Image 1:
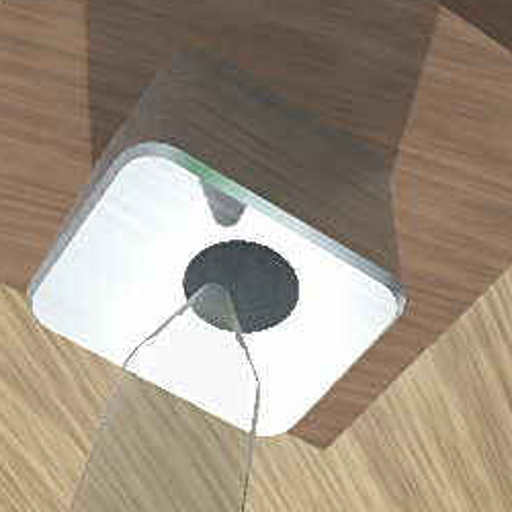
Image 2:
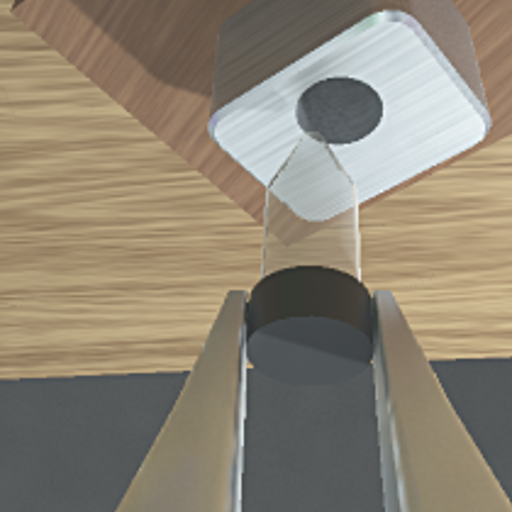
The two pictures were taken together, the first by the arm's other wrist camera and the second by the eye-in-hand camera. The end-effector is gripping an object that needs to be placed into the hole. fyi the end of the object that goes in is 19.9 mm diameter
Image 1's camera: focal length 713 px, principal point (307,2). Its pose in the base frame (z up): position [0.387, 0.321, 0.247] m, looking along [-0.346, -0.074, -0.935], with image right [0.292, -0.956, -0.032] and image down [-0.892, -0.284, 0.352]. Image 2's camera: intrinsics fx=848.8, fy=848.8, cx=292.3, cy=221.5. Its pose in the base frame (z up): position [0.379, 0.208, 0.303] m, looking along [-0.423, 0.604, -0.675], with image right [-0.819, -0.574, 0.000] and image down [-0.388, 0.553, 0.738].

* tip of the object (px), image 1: (214,295)
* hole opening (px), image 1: (241,288)
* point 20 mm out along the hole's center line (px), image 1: (225,385)
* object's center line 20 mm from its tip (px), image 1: (186,402)
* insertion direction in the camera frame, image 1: [0.03, -0.35, 0.94]
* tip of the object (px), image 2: (312,139)
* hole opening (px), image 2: (339,112)
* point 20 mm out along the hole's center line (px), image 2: (342,171)
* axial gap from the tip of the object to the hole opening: 8.0 mm
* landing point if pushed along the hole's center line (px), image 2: (311,116)
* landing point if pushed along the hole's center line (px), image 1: (221,261)
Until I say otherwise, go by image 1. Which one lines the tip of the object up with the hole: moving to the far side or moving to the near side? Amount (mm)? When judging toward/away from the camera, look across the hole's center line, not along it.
5.0 mm to the far side
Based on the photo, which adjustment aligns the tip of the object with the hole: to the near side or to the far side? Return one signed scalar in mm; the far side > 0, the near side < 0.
+5.0
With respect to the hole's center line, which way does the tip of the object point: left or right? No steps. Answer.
right
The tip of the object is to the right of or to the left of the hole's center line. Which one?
left
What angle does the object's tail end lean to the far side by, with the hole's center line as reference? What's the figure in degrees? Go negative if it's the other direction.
-1
